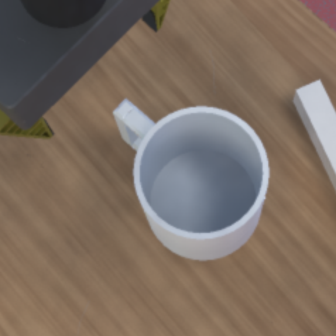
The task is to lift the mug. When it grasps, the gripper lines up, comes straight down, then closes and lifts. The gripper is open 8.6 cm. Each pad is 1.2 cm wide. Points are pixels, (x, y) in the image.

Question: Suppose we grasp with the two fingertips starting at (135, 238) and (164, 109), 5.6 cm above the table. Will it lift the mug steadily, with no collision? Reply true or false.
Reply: true
